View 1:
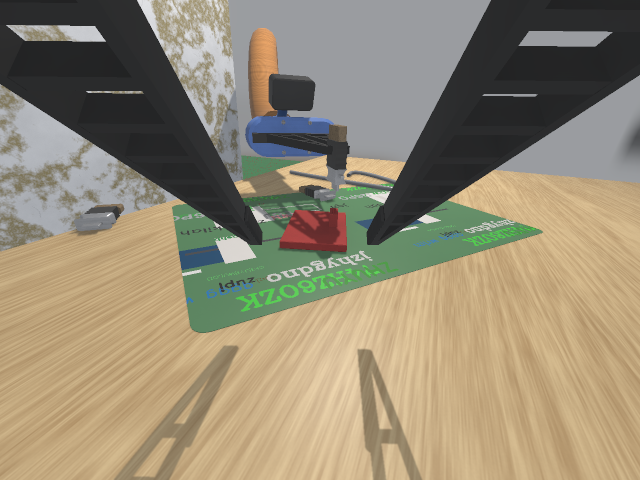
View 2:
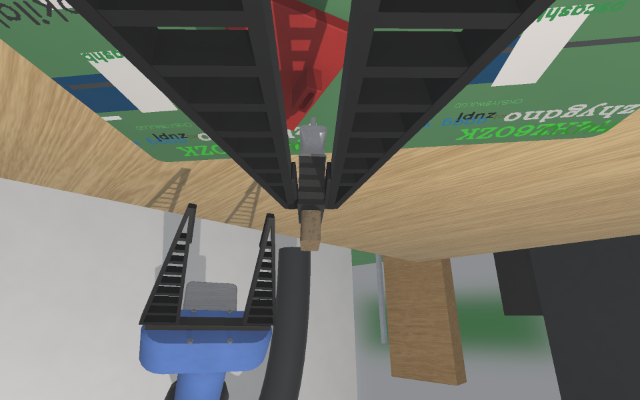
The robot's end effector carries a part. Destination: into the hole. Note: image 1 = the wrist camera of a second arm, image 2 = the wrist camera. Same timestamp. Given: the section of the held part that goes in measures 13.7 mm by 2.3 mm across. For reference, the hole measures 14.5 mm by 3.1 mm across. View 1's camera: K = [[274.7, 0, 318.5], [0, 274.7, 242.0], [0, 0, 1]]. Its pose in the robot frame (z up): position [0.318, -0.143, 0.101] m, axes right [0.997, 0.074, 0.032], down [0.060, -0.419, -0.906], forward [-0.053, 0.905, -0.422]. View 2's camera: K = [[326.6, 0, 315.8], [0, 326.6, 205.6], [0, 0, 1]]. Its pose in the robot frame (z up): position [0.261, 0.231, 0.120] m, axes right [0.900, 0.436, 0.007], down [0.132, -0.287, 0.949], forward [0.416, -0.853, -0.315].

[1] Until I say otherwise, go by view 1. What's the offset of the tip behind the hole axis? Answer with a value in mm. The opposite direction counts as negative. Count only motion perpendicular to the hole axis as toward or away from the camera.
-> 8.4
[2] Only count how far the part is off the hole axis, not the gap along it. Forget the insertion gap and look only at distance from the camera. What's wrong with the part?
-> Too far from the camera.
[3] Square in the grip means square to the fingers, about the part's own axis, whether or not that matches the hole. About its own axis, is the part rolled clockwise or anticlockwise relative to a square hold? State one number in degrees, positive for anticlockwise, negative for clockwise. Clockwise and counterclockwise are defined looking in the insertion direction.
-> -1
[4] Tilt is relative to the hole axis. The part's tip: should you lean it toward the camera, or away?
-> toward
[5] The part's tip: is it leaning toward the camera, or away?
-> away
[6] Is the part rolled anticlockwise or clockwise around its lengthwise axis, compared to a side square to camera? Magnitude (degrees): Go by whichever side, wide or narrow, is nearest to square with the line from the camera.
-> Hard to tell from this view: probably between 2° anticlockwise and 34° anticlockwise. A closer look or another angle would help.
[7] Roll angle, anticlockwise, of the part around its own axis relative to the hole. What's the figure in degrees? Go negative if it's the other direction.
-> 24
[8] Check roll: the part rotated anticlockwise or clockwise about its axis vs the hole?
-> anticlockwise
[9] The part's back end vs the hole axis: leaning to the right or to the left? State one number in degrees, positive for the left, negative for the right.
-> 1
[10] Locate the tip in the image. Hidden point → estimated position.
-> [335, 189]
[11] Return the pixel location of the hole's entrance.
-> [334, 211]
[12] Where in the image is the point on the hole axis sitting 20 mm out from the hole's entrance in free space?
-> [335, 190]
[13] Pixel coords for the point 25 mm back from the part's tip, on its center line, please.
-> [336, 162]
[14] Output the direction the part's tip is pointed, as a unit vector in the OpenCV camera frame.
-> [-0.02, 0.89, 0.45]
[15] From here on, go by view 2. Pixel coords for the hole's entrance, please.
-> [306, 101]
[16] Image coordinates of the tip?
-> [313, 125]
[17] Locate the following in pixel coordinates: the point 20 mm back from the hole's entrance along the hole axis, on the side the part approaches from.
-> [306, 136]
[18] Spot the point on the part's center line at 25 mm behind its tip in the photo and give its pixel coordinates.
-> [311, 175]
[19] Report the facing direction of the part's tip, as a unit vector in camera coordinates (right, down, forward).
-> [0.02, -0.96, 0.29]
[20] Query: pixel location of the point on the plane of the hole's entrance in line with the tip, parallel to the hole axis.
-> [312, 91]
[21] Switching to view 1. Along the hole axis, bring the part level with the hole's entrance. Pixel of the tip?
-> [333, 208]
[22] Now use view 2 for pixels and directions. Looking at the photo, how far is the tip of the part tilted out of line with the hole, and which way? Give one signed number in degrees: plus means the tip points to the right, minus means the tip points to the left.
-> 2°
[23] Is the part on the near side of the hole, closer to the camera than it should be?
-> Yes
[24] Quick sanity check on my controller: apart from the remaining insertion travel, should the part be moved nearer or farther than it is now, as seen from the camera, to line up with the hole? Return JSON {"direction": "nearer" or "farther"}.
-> {"direction": "farther"}
